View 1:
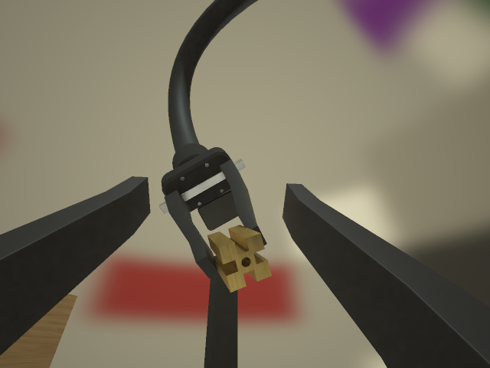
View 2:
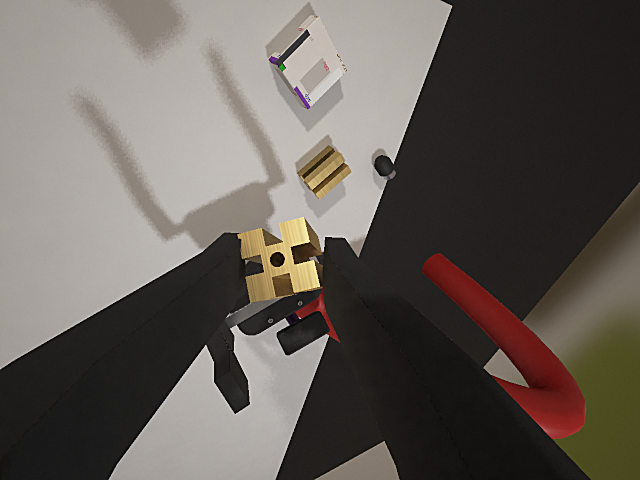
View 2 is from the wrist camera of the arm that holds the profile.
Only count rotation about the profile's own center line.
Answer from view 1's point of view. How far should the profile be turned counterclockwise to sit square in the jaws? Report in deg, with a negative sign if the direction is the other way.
15.2

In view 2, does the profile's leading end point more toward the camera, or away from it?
Away

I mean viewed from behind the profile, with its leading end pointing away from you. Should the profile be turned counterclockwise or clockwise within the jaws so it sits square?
Clockwise

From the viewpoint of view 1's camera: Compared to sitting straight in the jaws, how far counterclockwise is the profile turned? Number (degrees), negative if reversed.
-15.2
